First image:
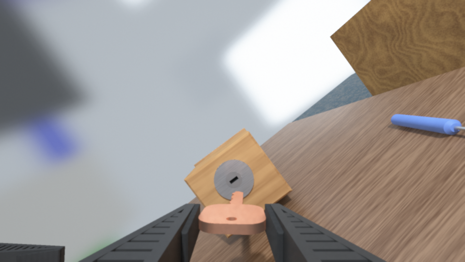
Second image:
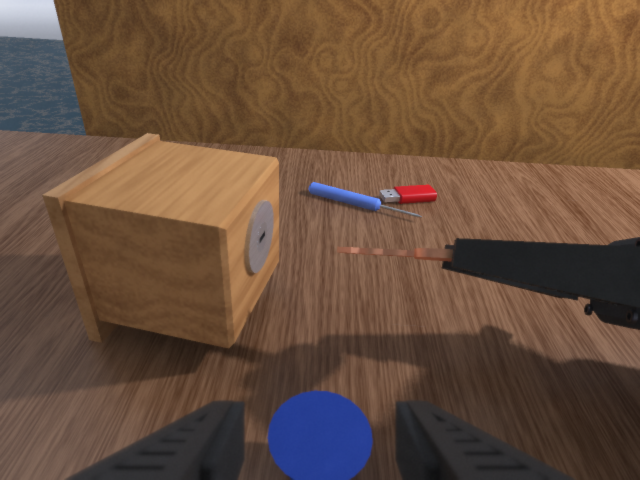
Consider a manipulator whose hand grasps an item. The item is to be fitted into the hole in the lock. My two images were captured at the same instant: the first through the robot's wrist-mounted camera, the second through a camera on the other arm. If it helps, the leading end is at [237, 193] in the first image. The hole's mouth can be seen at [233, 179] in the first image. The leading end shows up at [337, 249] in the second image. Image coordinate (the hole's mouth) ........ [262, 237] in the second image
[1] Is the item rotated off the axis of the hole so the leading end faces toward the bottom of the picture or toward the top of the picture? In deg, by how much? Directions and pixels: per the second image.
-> 7° down
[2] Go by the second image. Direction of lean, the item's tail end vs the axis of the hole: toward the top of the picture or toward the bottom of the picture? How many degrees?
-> 7° up
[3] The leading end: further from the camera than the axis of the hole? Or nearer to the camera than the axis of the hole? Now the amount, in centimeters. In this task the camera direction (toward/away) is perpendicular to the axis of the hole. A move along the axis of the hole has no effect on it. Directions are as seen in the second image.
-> 0.2 cm further
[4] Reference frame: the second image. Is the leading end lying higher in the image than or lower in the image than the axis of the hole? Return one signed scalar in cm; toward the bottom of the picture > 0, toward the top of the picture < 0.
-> 0.0
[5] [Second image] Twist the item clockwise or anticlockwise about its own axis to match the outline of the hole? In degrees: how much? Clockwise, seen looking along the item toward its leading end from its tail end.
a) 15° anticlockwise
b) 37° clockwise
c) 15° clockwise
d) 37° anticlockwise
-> d
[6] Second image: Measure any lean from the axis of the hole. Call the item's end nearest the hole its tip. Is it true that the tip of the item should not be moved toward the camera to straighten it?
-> No
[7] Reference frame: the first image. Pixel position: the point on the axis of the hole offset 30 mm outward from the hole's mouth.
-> [234, 191]
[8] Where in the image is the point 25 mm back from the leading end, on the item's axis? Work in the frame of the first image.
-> [235, 203]
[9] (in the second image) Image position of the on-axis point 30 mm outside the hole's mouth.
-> [329, 248]
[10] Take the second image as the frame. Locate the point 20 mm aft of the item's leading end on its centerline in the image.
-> [384, 252]
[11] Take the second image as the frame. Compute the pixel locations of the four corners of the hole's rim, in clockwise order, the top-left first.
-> [265, 230], [265, 235], [259, 244], [259, 238]
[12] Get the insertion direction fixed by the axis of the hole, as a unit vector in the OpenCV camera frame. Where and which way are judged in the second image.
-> [-0.97, -0.17, 0.16]
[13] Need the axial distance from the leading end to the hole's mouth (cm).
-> 3.4
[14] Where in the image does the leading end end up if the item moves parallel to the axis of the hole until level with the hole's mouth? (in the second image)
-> [263, 236]
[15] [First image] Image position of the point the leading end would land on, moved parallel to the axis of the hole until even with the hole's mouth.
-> [236, 179]
